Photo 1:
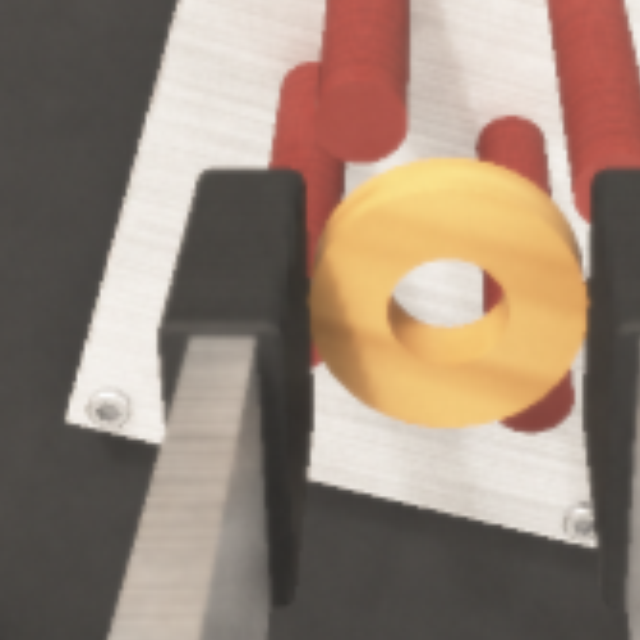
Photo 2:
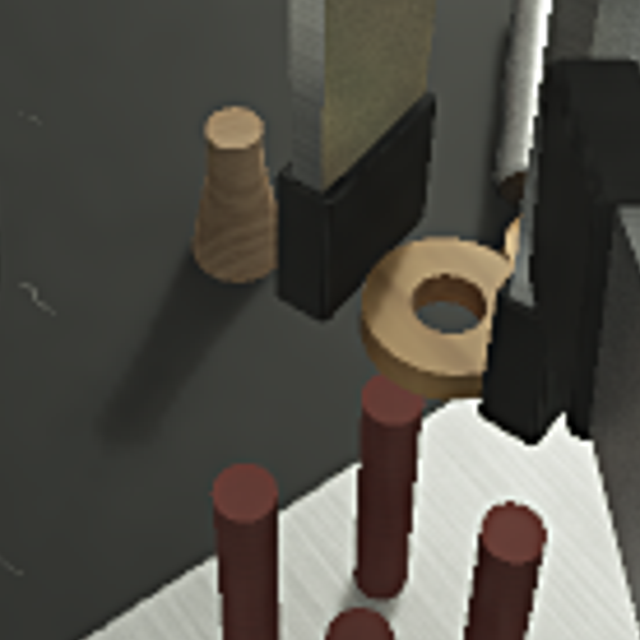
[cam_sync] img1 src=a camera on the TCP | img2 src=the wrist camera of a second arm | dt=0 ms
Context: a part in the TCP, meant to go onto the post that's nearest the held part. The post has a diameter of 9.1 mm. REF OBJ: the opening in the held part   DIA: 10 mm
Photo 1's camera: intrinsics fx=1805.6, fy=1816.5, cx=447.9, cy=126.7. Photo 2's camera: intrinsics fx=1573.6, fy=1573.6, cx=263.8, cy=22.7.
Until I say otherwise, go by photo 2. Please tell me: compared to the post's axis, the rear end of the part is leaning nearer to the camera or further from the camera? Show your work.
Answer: Leading end at [445, 331]
10 mm back along its center line: [451, 281]
If it were straight, that would be at [450, 284]
The difference has a component of 3.1 px further from the camera
At about 6.19 px/mm, that's 3.1 / 6.19 = 0.5 mm
Its rear end leans asin(0.5 / 10) = 3° that way, so its leading end points nearer to the camera
So: further

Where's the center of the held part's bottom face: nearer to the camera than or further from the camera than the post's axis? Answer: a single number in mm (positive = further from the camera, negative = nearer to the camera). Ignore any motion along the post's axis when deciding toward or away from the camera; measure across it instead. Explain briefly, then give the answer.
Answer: Photo 2: leading end at [445, 331], post at [392, 397]
Photo 1: leading end at [448, 276], post at [360, 122]
Let g be the gap along the axis, d the offset away from photo 2's camera, and s the offset to the right in photo 2
s ≈ 6.5 mm
In photo 2 it looks 9.2 mm out along the axis: 0.56 g + 0.83 d - 0.02 s = 9.2
In photo 1 it looks 12.3 mm out along the axis: 0.49 g - 0.73 d - 0.48 s = 12.3
Solving: g = 24.0 mm, d = -5.0 mm
So: -5.0
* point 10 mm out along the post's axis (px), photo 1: [357, 177]
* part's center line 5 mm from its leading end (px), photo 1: [448, 308]
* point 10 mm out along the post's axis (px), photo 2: [395, 357]
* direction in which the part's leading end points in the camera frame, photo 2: [-0.01, 0.76, 0.64]
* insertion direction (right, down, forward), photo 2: [0.02, 0.73, 0.68]
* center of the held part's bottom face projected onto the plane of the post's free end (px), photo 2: [435, 432]
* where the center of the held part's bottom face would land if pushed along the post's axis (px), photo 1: [445, 133]
